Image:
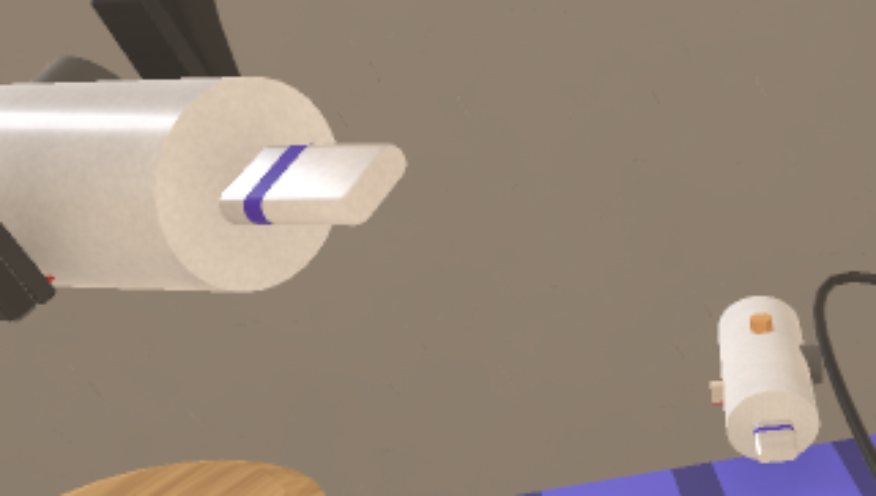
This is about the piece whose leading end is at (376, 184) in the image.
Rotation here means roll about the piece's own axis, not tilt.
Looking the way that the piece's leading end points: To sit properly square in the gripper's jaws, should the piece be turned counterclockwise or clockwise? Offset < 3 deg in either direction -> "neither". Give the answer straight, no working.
counterclockwise
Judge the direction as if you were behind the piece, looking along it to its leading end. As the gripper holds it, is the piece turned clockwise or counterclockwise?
clockwise
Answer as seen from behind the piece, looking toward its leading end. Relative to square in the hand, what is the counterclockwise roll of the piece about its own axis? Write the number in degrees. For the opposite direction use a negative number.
-7.6
